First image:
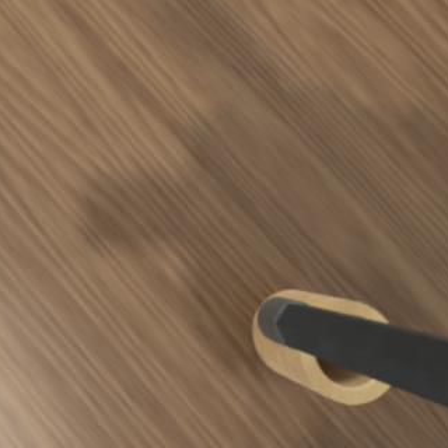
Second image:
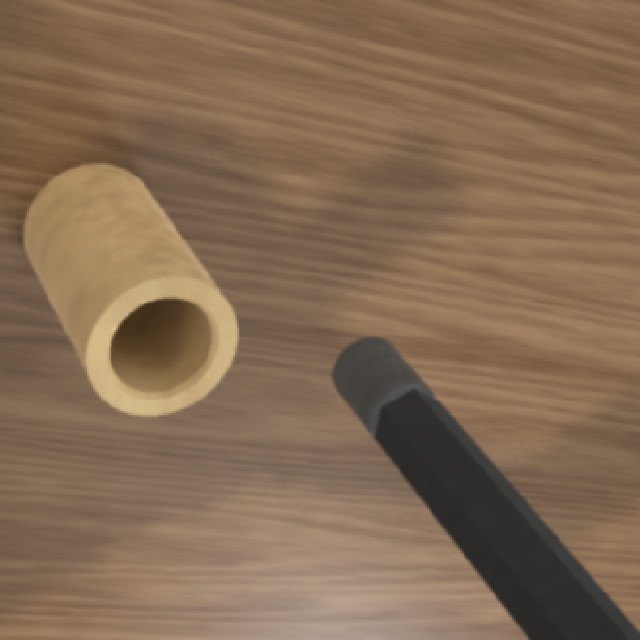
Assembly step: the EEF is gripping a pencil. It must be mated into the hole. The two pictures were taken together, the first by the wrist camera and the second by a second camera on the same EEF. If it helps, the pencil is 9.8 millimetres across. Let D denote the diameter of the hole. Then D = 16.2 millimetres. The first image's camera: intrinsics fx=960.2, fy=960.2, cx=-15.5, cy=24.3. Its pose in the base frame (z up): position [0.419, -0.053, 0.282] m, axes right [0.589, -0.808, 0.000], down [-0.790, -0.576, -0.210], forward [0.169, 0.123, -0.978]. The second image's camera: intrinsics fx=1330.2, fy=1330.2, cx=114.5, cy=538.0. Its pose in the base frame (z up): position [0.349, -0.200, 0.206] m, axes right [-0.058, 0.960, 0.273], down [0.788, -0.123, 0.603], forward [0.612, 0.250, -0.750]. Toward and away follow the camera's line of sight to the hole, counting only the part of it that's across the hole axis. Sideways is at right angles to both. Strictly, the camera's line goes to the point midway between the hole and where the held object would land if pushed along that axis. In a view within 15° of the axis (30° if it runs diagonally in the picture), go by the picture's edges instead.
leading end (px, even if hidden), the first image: (278, 319)
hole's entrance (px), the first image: (349, 351)
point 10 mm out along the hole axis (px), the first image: (366, 357)
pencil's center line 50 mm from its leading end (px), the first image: (365, 345)
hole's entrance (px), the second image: (162, 348)
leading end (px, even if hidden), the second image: (361, 364)
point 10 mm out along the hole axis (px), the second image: (183, 383)
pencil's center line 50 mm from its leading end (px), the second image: (544, 587)
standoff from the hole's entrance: 0.018 m
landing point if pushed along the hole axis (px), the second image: (311, 302)
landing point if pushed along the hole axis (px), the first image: (255, 312)

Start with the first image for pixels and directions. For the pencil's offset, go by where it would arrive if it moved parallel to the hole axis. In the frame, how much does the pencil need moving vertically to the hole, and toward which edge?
2 mm, toward the bottom edge

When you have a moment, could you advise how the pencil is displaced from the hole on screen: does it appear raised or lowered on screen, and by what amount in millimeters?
Raised, 2 mm
